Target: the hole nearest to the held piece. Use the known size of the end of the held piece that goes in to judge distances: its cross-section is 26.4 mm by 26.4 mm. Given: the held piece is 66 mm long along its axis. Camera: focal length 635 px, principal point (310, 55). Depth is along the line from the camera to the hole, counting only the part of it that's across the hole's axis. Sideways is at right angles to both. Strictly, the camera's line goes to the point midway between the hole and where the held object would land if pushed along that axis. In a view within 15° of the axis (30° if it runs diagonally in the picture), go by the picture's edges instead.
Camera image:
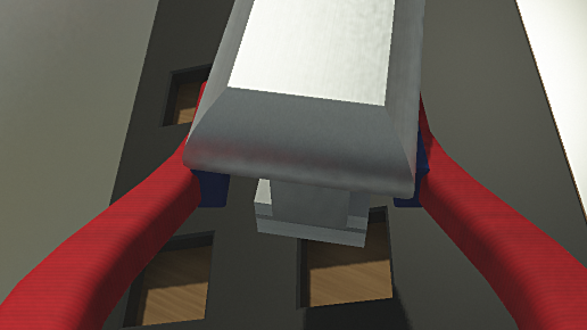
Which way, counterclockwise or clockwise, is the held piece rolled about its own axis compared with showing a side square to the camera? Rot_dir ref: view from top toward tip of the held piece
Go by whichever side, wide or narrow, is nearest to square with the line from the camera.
Clockwise
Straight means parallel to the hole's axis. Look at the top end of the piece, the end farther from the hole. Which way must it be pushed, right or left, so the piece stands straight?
Left
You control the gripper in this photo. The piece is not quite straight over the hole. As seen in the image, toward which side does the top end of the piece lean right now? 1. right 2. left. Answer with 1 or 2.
1
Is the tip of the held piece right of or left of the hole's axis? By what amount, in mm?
Right, 2.2 mm
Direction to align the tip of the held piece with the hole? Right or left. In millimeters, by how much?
Left, 2.2 mm
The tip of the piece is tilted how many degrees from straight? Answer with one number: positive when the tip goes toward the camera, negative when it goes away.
-7.7°
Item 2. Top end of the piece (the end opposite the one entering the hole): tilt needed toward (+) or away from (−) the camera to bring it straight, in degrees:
-7.7°
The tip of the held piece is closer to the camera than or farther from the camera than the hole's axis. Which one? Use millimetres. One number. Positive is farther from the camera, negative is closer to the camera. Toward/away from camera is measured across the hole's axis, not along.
1.7
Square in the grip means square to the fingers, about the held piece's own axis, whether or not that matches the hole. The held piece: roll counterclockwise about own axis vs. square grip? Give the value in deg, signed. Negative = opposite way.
-9.0
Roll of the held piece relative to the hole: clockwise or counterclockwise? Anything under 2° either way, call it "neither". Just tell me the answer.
Clockwise
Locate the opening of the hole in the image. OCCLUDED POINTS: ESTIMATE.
(343, 256)
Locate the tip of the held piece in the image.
(318, 195)
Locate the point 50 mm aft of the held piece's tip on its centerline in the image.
(320, 70)
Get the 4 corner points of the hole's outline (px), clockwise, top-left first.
(300, 220), (384, 208), (392, 296), (299, 306)
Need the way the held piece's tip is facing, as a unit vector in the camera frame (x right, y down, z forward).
[0.00, 0.67, 0.74]
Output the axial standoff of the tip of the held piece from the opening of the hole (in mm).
31.3 mm
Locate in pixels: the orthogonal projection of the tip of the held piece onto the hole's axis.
(313, 204)
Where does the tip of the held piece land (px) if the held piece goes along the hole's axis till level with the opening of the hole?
(347, 247)
